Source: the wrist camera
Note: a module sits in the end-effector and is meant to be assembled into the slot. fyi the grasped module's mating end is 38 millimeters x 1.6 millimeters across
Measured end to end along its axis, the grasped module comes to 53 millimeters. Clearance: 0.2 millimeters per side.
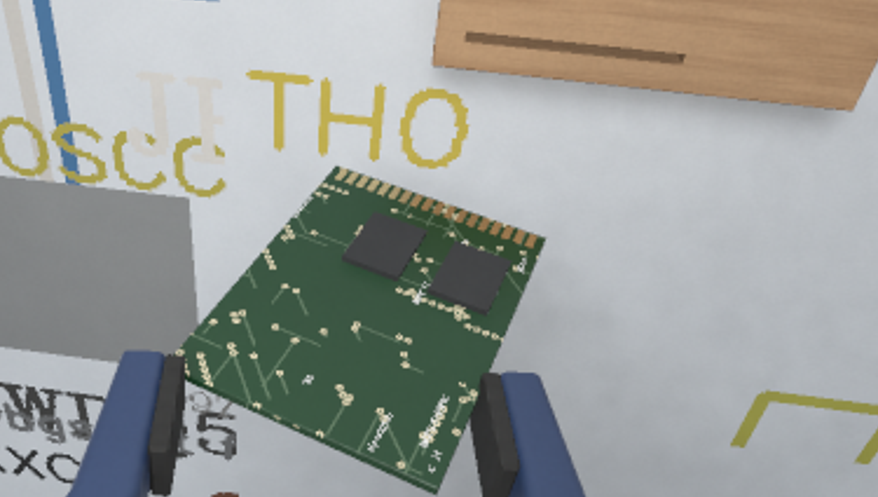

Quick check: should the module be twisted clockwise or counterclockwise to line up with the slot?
counterclockwise
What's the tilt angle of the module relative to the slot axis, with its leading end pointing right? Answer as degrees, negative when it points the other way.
17
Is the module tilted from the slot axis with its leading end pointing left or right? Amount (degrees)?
right, 17°
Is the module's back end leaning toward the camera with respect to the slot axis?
yes
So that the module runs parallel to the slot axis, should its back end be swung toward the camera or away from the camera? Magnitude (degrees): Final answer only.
away, 4°
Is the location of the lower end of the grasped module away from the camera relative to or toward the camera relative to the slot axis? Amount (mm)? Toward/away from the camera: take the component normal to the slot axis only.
away, 13.9 mm
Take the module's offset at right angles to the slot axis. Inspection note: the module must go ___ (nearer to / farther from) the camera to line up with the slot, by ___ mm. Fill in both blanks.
Nearer to, 13.9 mm
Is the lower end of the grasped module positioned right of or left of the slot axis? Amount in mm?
left, 24.8 mm
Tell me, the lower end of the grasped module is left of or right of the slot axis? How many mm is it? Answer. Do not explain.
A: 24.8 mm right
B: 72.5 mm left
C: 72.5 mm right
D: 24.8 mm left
D
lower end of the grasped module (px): (436, 203)
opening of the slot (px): (573, 48)
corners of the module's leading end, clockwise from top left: (337, 164), (546, 237), (543, 244), (336, 172)
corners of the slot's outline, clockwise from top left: (465, 31), (685, 54), (682, 65), (464, 42)
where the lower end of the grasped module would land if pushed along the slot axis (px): (441, 127)
